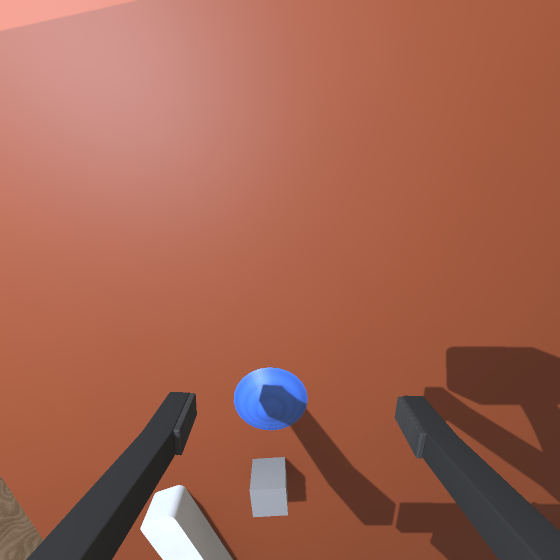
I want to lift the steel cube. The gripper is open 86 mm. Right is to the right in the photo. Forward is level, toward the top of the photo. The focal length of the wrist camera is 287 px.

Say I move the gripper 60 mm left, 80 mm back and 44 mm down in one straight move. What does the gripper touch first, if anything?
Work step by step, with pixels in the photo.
Path of the gripper's tip: (296, 405) to (198, 462)
Height above the table: 64 mm to 20 mm
Nothing is in the way.
Answer: Nothing
